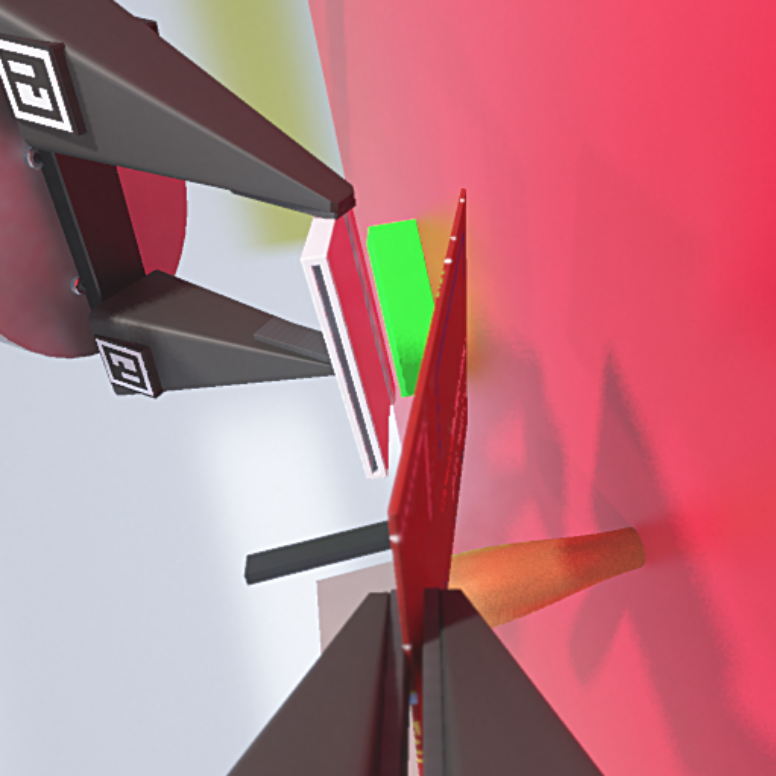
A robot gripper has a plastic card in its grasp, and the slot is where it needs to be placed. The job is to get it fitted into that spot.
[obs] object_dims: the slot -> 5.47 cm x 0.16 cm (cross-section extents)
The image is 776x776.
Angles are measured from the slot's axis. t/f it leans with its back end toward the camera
false
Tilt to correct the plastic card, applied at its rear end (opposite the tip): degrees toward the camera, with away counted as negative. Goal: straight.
3°
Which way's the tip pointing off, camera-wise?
Toward the camera.
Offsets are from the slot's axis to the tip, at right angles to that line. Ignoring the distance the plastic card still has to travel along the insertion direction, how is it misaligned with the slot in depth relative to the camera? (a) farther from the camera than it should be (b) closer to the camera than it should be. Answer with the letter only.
b
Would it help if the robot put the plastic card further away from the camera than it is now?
Yes
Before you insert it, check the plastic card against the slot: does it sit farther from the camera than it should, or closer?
Closer
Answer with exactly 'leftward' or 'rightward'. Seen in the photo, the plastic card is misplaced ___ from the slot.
rightward
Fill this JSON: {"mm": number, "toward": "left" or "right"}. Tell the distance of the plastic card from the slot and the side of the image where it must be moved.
{"mm": 25.3, "toward": "left"}
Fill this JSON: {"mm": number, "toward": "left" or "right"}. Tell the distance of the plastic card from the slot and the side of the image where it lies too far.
{"mm": 25.3, "toward": "right"}
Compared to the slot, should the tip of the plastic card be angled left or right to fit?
Left.
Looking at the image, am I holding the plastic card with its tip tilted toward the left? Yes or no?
No
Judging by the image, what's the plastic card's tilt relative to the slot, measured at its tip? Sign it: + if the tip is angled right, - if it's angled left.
8°
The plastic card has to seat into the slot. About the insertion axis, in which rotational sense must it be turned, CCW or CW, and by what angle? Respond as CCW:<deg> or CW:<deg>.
CCW:7
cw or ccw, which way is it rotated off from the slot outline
cw
